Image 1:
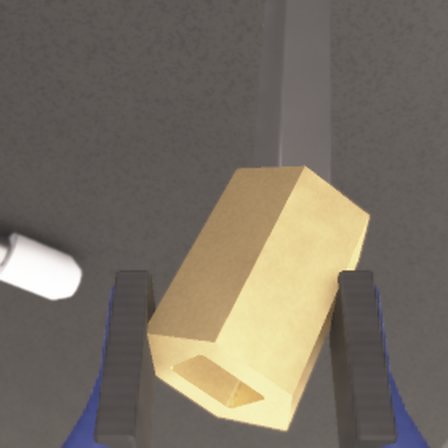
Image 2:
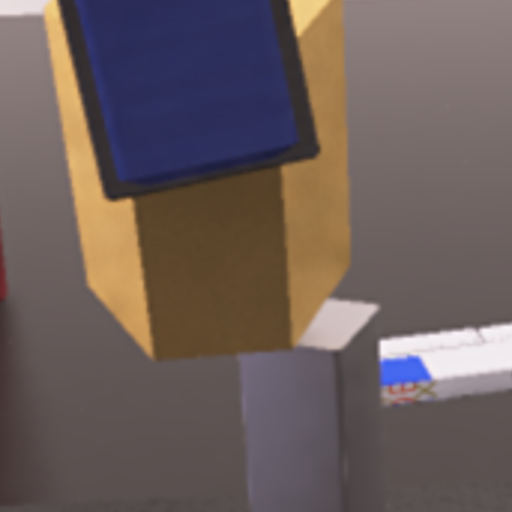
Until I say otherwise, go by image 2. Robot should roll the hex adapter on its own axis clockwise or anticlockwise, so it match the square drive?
anticlockwise

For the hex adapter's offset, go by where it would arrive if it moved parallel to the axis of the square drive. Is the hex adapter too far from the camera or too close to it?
Too far from the camera, by 1.5 mm.

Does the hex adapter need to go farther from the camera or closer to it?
Closer to the camera, by 1.5 mm.

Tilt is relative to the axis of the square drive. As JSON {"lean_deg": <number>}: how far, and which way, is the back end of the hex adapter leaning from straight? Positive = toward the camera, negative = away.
{"lean_deg": 20}

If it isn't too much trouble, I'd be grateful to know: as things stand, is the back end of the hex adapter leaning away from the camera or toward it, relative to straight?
Toward

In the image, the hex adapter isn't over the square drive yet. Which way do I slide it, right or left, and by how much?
Right, 9.7 mm

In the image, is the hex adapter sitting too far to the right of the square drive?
No
